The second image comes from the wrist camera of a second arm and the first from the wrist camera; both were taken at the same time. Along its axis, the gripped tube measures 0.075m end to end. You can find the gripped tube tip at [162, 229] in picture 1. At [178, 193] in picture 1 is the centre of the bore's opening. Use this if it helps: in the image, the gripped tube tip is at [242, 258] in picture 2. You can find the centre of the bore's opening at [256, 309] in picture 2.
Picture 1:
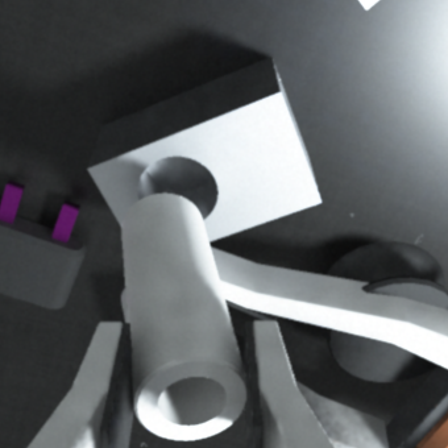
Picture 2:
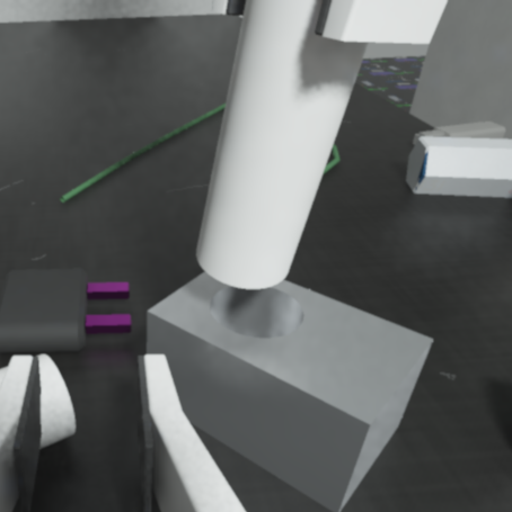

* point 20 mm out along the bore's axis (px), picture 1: [175, 224]
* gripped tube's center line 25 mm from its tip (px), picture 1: [170, 274]
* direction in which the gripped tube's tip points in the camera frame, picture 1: [-0.15, -0.55, 0.82]
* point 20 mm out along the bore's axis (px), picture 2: [265, 250]
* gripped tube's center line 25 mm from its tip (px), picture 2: [263, 180]
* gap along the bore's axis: 16.3 mm
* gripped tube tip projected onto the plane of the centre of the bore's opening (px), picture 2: [236, 305]
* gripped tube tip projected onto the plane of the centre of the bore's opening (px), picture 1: [165, 203]
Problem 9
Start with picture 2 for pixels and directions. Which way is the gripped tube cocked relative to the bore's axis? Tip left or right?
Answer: left
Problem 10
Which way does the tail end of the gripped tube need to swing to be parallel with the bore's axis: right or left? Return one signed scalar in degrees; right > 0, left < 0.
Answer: -6
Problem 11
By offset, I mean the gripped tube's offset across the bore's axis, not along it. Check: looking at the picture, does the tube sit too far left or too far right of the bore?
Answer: Too far left
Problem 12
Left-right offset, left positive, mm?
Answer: 5.9 mm
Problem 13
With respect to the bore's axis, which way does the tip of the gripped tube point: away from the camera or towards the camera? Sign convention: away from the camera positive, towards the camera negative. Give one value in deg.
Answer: 6
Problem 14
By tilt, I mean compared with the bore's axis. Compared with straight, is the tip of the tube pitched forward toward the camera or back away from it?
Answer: The tip is pitched back away from the camera.
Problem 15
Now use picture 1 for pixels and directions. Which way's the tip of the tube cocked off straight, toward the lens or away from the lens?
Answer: Away
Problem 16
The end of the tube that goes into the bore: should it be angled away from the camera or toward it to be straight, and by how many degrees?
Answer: Toward the camera, 2°
